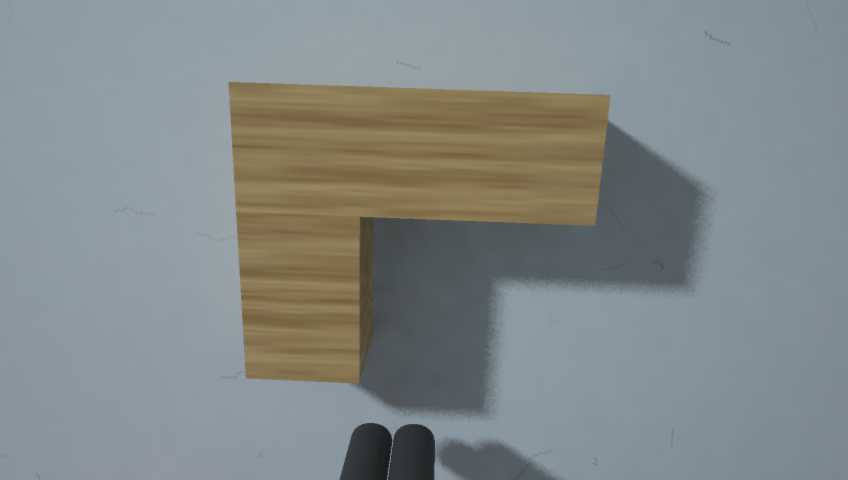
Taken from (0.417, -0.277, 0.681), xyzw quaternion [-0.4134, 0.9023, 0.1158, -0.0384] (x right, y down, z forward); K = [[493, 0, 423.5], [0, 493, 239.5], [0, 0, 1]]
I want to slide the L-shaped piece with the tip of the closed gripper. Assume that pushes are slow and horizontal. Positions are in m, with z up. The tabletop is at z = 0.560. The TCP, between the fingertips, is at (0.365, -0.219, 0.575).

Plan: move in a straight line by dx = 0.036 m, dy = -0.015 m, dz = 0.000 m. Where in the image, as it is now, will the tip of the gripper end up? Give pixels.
(337, 300)

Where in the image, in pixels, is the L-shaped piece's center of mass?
(380, 198)

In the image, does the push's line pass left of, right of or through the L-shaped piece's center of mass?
Left of it

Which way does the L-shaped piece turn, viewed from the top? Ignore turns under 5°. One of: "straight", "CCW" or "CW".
CW
